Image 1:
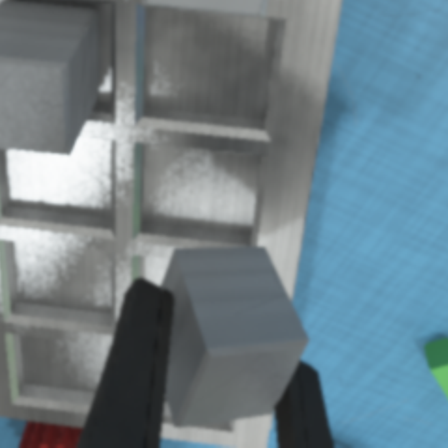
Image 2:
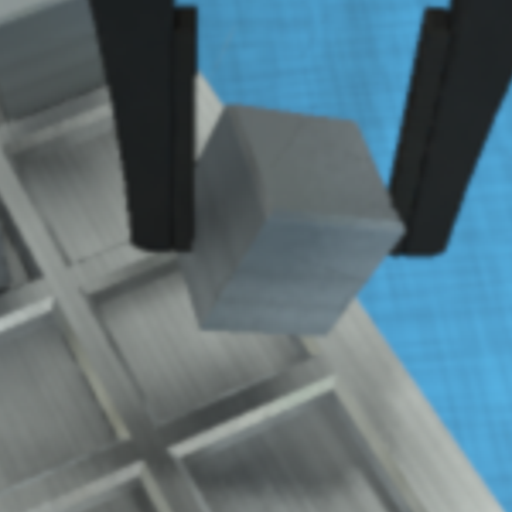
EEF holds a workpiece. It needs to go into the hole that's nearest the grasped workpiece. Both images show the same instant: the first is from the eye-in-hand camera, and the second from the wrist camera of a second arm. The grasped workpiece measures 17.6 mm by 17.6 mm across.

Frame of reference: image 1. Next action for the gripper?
Swing the workpiece's tail end 23.3° to the left, pivoting on its leading end. Roll it 13.8° anticlockwise, as seen from its tail end. Shift the workpiece 3.7 mm to the left and 5.5 mm nearer to the camera. Then guide it straight in.
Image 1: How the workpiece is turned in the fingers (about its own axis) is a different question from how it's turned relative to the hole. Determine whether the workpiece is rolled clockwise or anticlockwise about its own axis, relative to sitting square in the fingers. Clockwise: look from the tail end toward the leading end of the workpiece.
Anticlockwise
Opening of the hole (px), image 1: (197, 201)
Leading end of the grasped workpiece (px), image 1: (205, 280)
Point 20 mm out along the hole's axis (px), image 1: (183, 283)
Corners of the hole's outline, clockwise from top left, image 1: (140, 147), (261, 160), (250, 251), (138, 238)
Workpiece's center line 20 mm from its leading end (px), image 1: (242, 385)
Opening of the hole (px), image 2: (197, 318)
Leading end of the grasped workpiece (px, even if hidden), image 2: (243, 282)
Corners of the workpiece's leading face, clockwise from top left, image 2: (170, 229), (281, 239), (317, 335), (201, 329)
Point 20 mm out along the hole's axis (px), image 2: (199, 229)
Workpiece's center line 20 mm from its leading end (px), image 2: (316, 165)
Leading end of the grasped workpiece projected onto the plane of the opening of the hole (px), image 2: (238, 340)
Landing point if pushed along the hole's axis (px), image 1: (212, 224)
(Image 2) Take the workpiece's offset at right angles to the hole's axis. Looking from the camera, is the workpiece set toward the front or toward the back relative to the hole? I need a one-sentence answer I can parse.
It is set toward the front.
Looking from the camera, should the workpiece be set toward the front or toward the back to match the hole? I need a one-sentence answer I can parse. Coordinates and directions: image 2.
It should be set toward the back.
